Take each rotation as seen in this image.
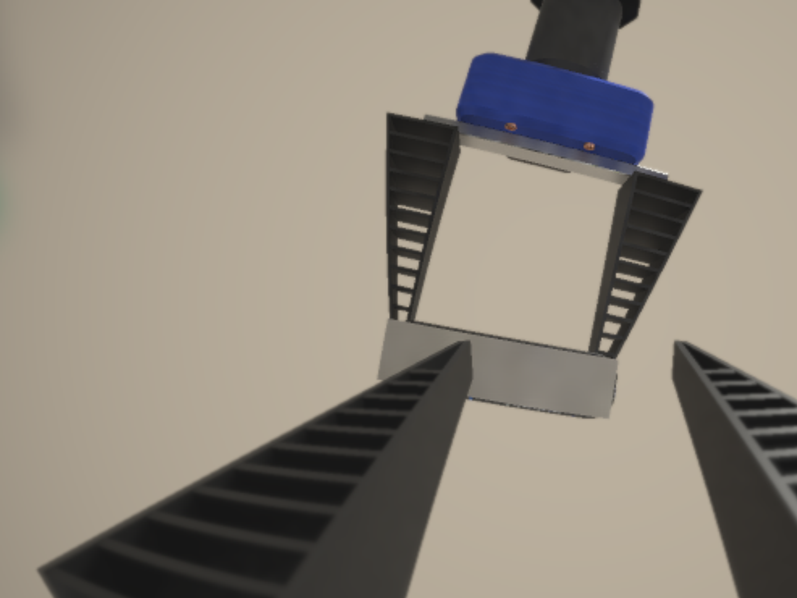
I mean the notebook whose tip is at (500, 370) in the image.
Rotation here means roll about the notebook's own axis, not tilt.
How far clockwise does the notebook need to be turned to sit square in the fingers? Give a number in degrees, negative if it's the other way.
2
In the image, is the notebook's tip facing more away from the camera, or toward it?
Toward
